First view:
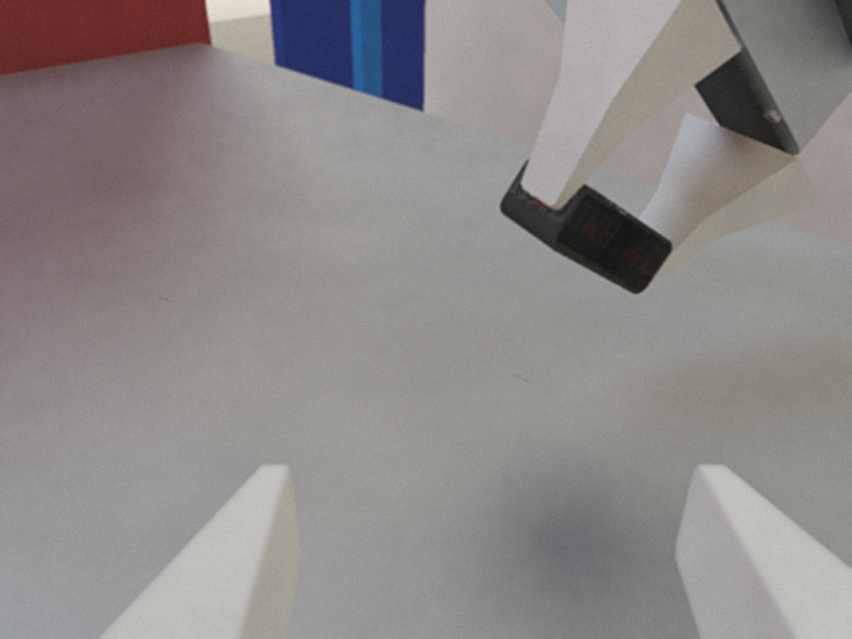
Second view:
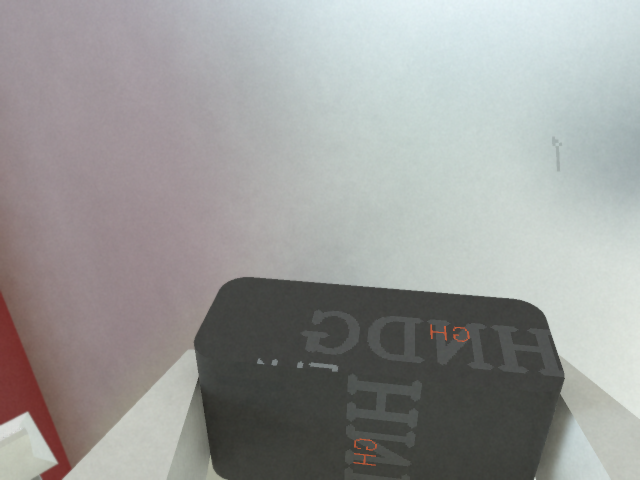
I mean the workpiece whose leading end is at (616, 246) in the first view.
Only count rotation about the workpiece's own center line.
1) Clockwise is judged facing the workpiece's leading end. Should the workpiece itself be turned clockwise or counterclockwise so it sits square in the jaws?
clockwise
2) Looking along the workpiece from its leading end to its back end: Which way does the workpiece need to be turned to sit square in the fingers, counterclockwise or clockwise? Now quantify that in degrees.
8° clockwise
